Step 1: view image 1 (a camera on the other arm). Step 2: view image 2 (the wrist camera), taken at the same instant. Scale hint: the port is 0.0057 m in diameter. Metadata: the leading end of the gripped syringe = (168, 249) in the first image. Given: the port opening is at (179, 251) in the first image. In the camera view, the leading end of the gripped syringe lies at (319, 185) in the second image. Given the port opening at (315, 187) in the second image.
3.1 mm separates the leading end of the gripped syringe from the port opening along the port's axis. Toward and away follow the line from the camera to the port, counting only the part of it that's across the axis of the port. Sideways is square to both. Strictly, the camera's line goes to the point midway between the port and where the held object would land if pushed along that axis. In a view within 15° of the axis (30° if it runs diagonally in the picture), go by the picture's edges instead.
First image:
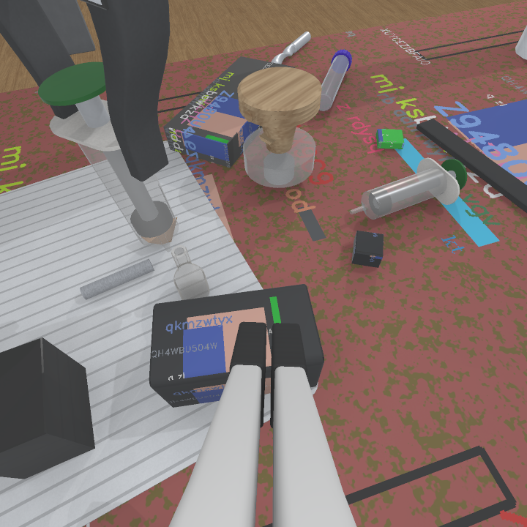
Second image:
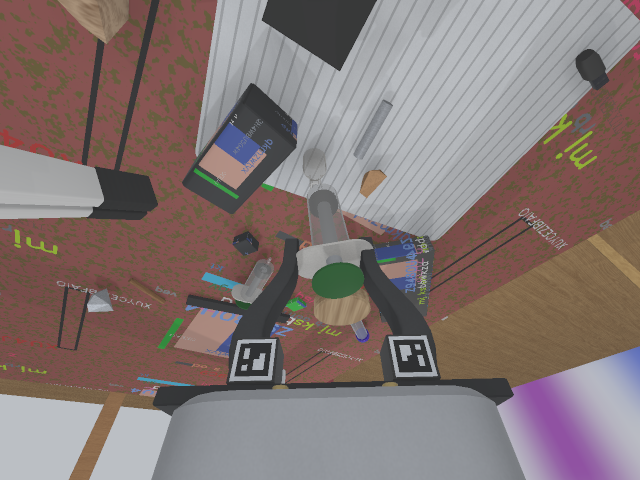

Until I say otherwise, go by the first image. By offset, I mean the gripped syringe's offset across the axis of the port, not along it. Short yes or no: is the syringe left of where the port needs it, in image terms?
Yes
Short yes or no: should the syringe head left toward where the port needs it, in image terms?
No
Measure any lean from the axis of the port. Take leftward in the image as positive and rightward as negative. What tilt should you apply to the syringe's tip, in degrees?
4°
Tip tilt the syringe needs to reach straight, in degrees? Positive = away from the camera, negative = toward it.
+2°
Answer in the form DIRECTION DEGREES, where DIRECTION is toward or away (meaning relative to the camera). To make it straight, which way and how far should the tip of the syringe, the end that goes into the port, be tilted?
away 2
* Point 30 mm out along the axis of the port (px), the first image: (164, 214)
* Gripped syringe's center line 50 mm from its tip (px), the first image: (131, 180)
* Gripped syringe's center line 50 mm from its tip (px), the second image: (327, 227)
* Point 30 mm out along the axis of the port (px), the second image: (316, 211)
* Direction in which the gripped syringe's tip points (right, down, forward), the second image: [-0.12, -0.66, 0.74]
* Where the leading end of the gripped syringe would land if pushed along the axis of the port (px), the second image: (319, 182)
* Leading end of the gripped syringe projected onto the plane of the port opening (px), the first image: (170, 253)
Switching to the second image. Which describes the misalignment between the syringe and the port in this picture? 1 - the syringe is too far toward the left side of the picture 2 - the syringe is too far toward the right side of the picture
2
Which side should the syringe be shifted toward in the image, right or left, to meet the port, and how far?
Left, 3.2 mm
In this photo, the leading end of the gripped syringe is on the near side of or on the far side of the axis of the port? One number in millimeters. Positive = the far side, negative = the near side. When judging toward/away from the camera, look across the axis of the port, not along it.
-3.8
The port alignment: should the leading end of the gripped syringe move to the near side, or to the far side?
Far side
